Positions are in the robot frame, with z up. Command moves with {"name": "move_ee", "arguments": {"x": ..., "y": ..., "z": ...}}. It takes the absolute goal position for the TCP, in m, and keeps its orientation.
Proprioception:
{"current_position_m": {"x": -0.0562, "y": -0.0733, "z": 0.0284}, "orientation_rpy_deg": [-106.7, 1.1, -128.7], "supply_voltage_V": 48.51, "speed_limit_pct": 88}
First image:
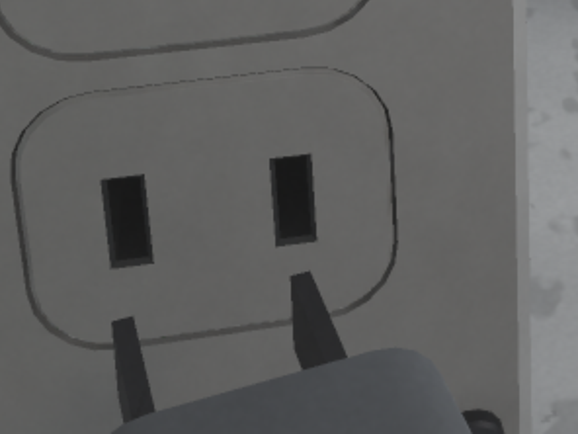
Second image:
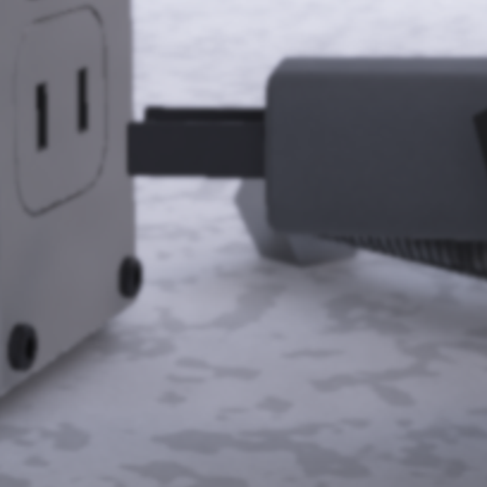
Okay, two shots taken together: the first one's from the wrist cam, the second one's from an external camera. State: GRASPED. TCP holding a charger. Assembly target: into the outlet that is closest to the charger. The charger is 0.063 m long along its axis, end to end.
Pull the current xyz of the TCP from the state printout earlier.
{"x": -0.0562, "y": -0.0733, "z": 0.0284}

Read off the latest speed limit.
88%
